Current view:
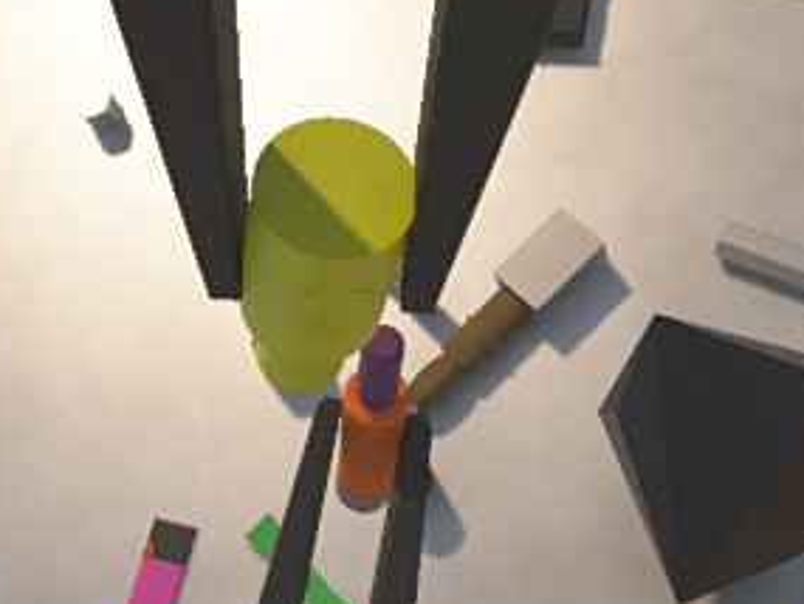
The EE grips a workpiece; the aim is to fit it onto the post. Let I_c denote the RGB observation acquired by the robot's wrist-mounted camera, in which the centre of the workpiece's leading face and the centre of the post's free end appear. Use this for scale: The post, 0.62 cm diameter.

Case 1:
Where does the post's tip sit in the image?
(383, 342)
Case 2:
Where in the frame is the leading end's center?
(299, 352)
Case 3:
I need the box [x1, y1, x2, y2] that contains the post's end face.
[367, 327, 399, 357]
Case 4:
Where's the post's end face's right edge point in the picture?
(399, 343)
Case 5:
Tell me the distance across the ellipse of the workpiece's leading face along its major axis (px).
90 px
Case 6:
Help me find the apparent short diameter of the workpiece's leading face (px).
81 px
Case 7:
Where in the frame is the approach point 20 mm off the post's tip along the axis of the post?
(391, 284)
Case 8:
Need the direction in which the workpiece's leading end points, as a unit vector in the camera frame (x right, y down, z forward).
[-0.06, 0.44, 0.89]
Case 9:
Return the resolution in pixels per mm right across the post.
7.3
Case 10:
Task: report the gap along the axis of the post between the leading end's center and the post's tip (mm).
3.6 mm
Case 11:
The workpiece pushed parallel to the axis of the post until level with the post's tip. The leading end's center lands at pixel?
(300, 361)
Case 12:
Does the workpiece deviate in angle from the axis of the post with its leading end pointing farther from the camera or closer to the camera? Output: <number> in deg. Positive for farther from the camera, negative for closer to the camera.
-4.5
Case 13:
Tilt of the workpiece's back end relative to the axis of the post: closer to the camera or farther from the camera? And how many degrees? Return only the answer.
farther, 4.5°
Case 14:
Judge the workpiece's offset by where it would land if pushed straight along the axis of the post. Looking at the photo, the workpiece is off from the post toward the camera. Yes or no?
Yes
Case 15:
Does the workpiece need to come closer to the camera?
No.
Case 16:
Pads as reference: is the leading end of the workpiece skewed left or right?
left
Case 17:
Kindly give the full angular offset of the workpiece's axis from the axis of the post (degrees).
6.8°
